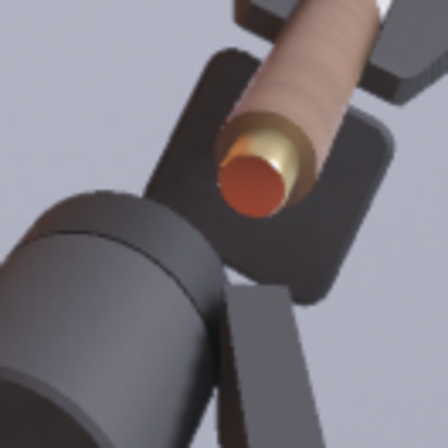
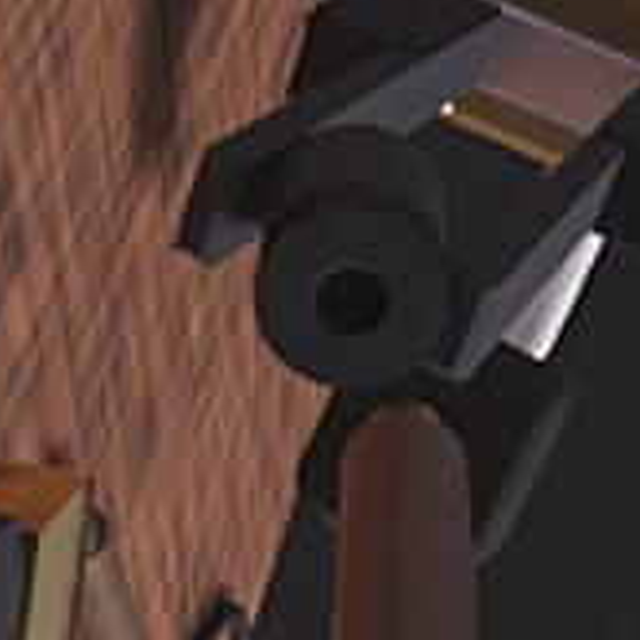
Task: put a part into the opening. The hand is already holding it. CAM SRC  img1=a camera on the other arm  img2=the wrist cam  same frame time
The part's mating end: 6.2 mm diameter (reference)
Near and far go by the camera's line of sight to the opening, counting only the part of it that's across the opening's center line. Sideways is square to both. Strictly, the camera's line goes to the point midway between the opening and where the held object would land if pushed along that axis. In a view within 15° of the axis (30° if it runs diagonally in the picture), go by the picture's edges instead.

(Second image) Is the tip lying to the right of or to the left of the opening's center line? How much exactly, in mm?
4.6 mm right
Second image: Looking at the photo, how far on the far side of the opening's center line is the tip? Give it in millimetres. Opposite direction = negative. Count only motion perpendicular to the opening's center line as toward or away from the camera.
2.0
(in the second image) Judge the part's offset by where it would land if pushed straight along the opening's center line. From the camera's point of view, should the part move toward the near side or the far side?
Toward the near side.
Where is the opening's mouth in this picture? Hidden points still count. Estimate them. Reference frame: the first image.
(123, 299)
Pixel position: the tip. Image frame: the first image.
(252, 185)
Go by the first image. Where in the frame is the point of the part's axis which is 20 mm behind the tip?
(297, 99)
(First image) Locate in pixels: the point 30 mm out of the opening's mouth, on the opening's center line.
(220, 139)
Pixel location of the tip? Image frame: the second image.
(403, 433)
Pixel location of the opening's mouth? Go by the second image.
(351, 301)
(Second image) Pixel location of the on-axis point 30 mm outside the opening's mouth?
(343, 463)
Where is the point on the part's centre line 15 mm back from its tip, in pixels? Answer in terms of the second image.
(404, 529)
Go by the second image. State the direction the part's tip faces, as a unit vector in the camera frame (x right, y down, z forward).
[0.01, -0.42, 0.91]
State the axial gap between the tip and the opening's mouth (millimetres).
21.1
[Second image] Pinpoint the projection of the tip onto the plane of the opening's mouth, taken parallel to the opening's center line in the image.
(402, 323)
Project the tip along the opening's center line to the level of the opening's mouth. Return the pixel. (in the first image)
(188, 308)
